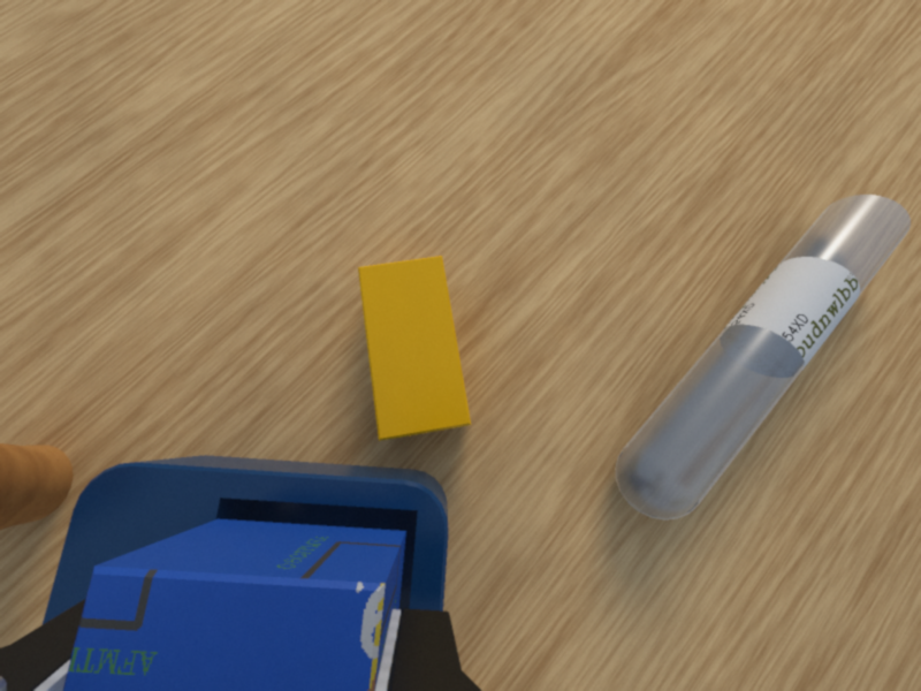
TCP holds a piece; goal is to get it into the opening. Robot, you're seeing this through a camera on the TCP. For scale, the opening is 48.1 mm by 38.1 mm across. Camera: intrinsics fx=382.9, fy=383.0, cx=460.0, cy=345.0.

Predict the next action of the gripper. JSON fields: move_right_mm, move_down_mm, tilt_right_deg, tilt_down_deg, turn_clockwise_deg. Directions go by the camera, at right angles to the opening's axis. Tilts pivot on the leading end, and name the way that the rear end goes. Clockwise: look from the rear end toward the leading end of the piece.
{"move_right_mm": -1.1, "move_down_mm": -0.2, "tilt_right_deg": 0, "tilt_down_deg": 0, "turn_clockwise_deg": 0}
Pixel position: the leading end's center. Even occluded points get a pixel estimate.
(302, 603)
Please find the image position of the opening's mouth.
(307, 590)
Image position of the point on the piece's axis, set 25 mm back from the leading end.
(243, 674)
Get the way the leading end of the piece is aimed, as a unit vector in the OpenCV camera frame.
[-0.04, 0.22, 0.97]
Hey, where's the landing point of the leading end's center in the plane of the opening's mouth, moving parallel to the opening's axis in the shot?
(312, 591)
